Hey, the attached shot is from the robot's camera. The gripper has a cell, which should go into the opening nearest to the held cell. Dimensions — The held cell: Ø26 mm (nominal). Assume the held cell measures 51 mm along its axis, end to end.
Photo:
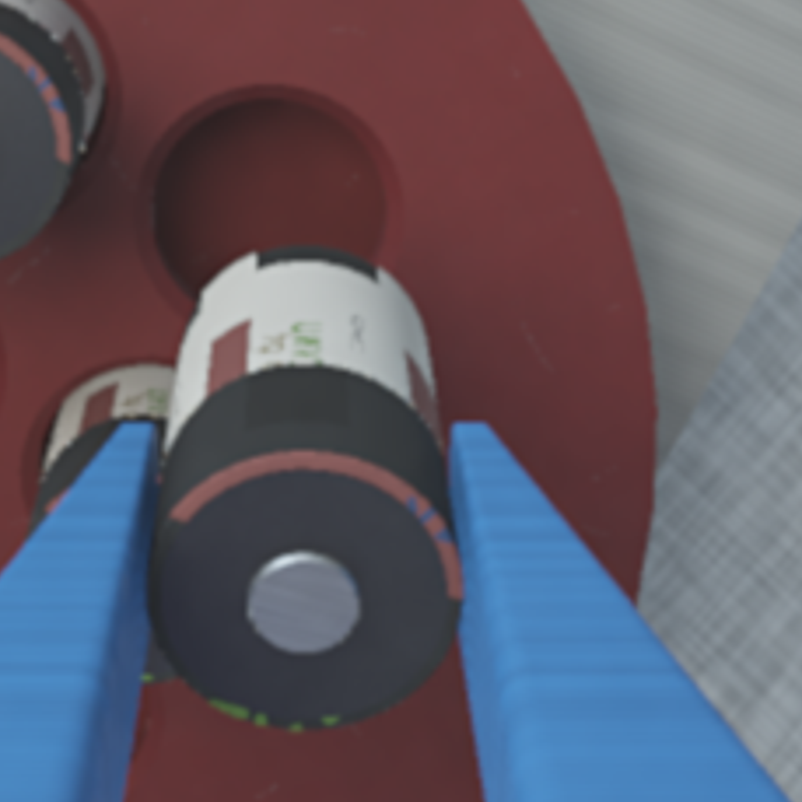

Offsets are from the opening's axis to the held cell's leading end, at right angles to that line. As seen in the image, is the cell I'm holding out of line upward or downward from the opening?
downward
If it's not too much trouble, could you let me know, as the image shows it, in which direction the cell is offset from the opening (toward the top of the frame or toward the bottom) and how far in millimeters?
Toward the bottom of the frame, 8 mm
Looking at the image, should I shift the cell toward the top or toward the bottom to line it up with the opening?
Shift it toward the top of the image.
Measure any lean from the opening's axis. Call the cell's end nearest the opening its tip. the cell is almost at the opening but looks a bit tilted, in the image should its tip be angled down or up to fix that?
its tip should be angled down.
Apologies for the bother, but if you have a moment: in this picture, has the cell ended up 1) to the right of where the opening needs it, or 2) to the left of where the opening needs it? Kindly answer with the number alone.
1
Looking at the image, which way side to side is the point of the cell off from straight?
Right
